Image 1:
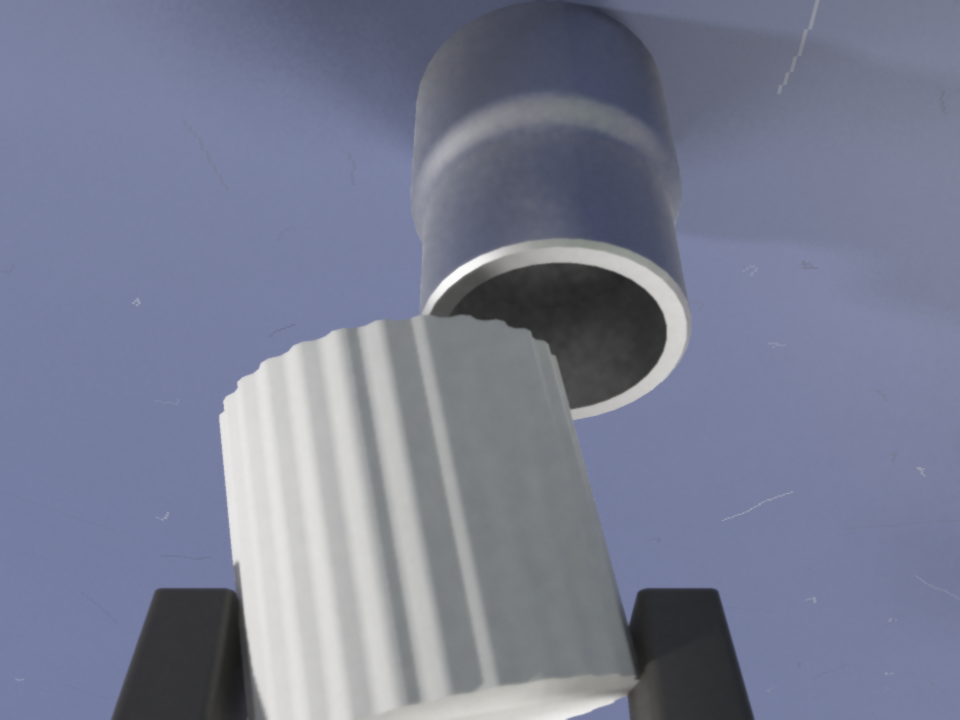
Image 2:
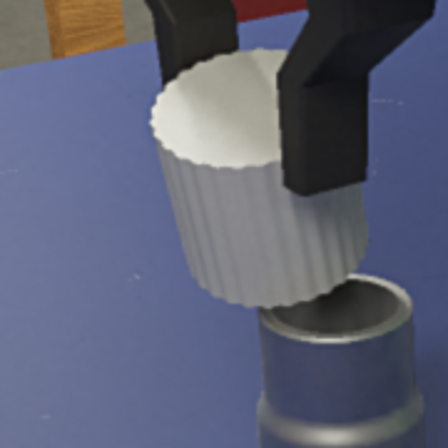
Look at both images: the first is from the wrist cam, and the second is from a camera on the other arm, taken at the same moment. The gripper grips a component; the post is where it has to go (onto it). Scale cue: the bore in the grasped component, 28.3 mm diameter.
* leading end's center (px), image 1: (393, 403)
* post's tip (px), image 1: (554, 343)
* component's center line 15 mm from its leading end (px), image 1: (419, 547)
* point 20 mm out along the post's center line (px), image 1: (565, 511)
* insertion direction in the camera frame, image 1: [0.00, -0.76, 0.64]
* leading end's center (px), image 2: (278, 245)
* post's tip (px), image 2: (335, 304)
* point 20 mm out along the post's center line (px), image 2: (330, 200)
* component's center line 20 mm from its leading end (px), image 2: (260, 158)
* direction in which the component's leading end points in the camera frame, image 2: [0.05, 0.67, 0.74]
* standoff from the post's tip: 6.3 mm
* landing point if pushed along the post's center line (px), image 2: (280, 276)
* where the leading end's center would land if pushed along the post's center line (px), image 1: (396, 355)

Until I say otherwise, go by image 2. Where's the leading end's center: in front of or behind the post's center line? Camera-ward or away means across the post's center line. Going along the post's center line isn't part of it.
behind

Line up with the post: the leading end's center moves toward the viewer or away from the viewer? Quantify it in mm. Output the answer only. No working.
13.1 mm toward

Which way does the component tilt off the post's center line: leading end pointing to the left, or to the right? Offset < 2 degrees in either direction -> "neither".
right

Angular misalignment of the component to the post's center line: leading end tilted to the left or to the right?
right

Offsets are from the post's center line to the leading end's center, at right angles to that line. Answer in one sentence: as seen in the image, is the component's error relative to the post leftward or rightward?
Its error is leftward.

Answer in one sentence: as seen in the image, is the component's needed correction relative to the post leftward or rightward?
Its needed correction is rightward.

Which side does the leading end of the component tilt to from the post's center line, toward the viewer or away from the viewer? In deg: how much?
17 degrees away

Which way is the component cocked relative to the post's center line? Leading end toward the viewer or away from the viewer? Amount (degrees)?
17 degrees away
